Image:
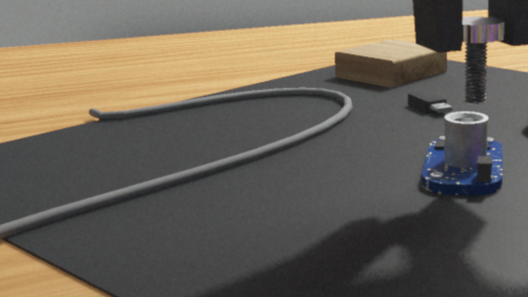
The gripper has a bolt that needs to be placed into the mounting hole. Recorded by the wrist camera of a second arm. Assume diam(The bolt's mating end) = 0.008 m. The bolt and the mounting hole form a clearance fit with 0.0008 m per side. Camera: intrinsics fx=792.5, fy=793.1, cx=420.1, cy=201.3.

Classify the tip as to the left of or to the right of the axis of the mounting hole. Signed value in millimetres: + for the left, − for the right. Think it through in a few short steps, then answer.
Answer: Tip at (474, 101), mounting hole at (466, 117)
Gap along the axis ≈ 7.2 mm
Pushed straight in, it lands at (474, 122)
Its miss has a component of 7.8 px to the right
Scale that way ≈ 2.84 px/mm
Offset = 7.8 / 2.84 = 2.7 mm
So: -2.7
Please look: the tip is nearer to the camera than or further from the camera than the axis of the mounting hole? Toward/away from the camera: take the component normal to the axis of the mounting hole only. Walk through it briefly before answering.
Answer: Tip at (474, 101), mounting hole at (466, 117)
Gap along the axis ≈ 7.2 mm
Pushed straight in, it lands at (474, 122)
Its miss has a component of 4.5 px nearer to the camera
Scale that way ≈ 0.77 px/mm
Offset = 4.5 / 0.77 = 5.8 mm
So: Nearer
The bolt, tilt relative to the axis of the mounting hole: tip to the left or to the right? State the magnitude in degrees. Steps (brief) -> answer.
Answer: Tip at (474, 101)
20 mm back along its center line: (476, 43)
If it were straight, that would be at (476, 43)
The difference has a component of 0.3 px to the left
At about 2.98 px/mm, that's 0.3 / 2.98 = 0.1 mm
Its rear end leans asin(0.1 / 20) = 0° that way
So: 0°
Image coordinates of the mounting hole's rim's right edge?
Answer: (479, 117)
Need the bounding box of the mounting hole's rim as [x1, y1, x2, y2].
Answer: [453, 113, 479, 121]
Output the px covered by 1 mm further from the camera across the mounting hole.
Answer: 0.8
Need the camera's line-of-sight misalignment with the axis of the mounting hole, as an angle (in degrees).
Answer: 75°
